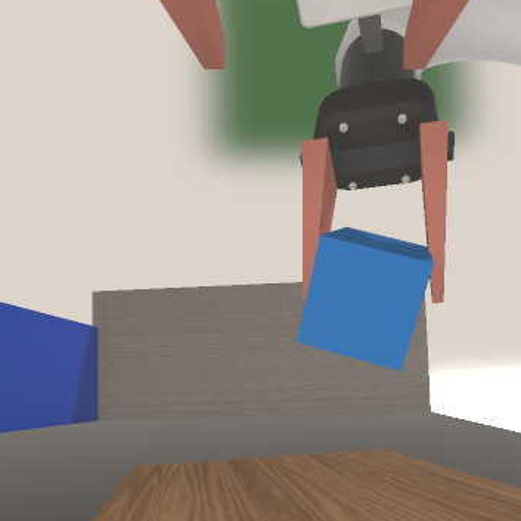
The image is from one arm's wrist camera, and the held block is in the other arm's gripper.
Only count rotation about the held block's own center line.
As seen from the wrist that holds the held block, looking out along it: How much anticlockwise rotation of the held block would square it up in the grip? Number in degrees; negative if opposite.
-19
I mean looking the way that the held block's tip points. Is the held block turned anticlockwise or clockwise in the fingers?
anticlockwise
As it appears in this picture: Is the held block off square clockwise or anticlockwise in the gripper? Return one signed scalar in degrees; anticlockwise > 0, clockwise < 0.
-19
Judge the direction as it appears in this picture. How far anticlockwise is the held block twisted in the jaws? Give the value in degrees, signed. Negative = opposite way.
-19
